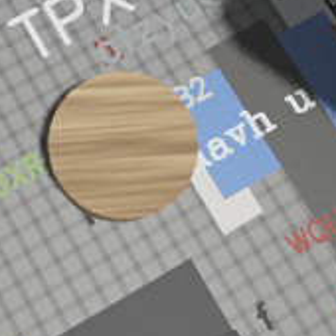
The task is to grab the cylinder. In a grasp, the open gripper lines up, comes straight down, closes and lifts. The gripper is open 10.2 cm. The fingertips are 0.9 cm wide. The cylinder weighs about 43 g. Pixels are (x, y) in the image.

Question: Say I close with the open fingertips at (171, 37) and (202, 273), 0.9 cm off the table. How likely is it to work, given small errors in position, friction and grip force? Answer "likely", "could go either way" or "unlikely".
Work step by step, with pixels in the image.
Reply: Way in: clear.
The fingers overlap it by 1.7 cm from their tips.
They meet a corner or a slope.
That's too steep for friction to hold.
Answer: unlikely
